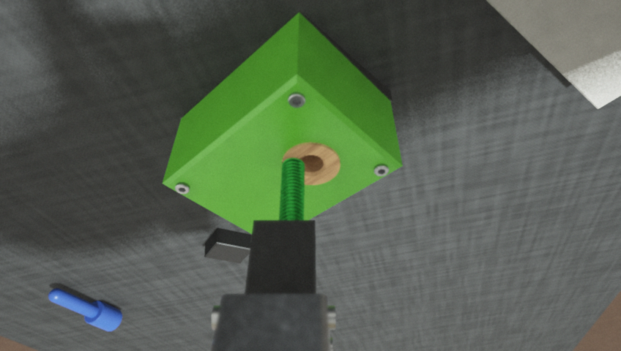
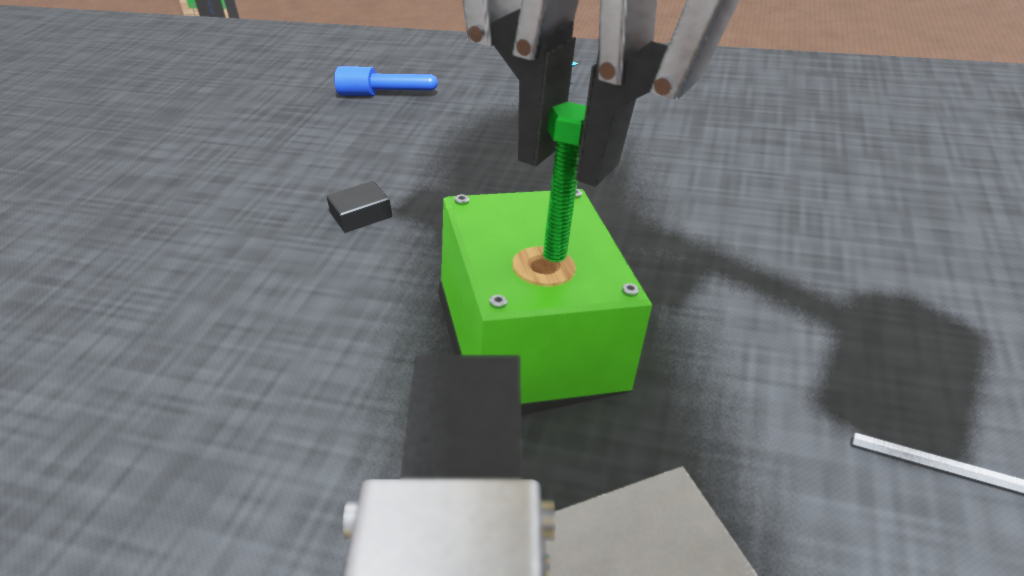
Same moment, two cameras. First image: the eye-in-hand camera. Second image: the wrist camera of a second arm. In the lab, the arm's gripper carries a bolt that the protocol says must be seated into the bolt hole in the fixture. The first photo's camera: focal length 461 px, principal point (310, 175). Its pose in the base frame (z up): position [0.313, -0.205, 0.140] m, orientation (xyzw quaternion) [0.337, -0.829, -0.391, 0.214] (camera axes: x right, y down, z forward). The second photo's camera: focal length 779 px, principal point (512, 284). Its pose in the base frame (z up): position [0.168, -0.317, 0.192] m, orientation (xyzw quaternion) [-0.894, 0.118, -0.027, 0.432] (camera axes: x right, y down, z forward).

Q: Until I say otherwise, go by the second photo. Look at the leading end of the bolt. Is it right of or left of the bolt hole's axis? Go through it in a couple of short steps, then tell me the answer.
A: Tip at (554, 255), bolt hole at (544, 264)
Gap along the axis ≈ 0.1 mm
Pushed straight in, it lands at (554, 256)
Its miss has a component of 9.2 px right
Scale that way ≈ 3.14 px/mm
Offset = 9.2 / 3.14 = 2.9 mm
Answer: Right

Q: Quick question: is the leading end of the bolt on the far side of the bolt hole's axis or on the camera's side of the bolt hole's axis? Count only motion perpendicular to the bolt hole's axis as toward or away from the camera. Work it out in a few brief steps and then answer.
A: The second photo: tip at (554, 255), bolt hole at (544, 264)
The first photo: tip at (293, 165), bolt hole at (311, 165)
Let g be the gap along the axis, d the offset away from the second photo's camera, and s the offset to the right in the second photo
s ≈ 2.9 mm
In the second photo it looks 3.2 mm out along the axis: 0.82 g + 0.58 d = 3.2
In the first photo it looks -6.0 mm across the axis (right is positive): -0.92 d - 0.4 s = -6.0
Solving: g = 0.2 mm, d = 5.3 mm
Answer: Far side
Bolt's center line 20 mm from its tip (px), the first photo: (291, 211)
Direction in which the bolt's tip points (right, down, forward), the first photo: [0.00, -0.73, 0.68]
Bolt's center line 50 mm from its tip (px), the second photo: (573, 111)
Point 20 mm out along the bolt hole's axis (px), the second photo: (550, 210)
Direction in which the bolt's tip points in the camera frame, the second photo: [-0.08, 0.80, 0.60]
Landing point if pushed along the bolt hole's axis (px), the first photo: (293, 164)

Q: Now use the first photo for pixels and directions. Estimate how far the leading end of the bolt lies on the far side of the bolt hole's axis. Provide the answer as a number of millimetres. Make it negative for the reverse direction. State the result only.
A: -0.4
